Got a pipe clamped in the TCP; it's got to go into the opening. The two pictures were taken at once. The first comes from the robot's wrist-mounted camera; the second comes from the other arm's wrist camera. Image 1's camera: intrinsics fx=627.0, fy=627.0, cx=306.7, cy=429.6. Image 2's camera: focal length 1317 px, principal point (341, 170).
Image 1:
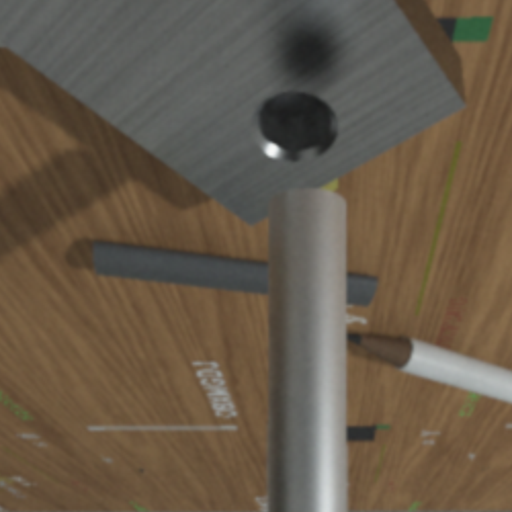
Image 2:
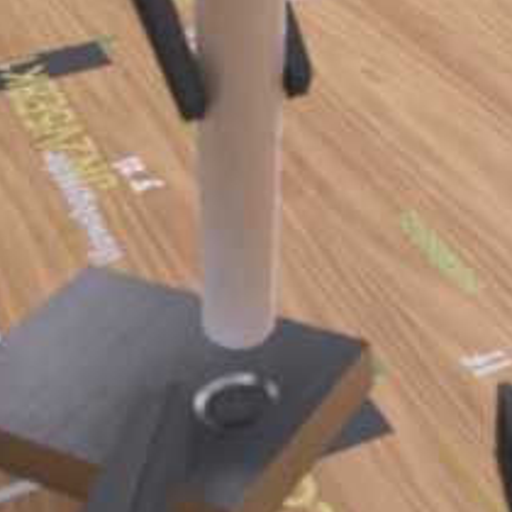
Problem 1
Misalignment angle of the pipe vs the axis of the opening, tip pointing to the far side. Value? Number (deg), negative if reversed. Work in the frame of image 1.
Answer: -17
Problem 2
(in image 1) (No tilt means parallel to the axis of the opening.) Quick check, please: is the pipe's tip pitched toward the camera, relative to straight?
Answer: Yes
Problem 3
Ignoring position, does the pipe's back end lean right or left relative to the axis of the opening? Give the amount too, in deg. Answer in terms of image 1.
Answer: 1° right
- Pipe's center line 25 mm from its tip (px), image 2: (238, 240)
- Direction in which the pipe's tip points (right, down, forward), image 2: [-0.06, 0.70, 0.71]
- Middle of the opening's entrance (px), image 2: (237, 400)
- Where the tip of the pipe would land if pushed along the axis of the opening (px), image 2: (247, 394)
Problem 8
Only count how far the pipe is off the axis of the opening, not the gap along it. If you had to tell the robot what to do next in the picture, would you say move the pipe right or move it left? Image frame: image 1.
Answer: I'd say move it left.
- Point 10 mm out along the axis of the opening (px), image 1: (294, 166)
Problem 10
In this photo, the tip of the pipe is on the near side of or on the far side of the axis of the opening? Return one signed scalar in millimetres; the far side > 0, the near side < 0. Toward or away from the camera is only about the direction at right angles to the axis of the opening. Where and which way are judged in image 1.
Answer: -0.9
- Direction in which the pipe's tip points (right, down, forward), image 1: [0.00, -1.00, 0.06]
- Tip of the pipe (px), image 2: (238, 319)
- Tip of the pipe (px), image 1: (307, 204)
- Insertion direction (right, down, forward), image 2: [0.06, 0.87, 0.50]
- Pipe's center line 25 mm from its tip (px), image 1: (307, 332)
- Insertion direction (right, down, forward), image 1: [0.01, -0.94, 0.35]
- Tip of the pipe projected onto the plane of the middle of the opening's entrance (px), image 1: (307, 125)
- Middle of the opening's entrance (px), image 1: (294, 128)
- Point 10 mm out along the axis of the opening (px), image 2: (232, 363)
